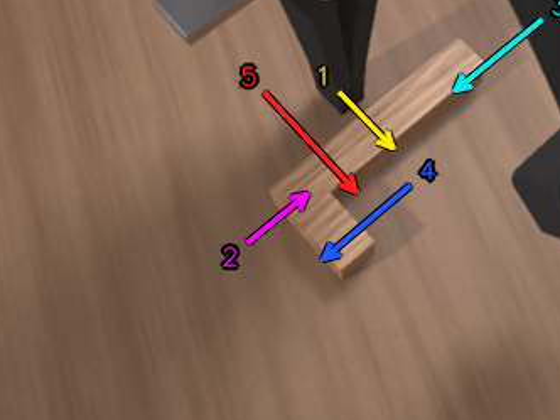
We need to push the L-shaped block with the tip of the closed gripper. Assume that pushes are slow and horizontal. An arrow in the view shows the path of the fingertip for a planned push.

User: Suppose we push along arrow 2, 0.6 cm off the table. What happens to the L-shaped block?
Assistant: It slides along with almost no turn.
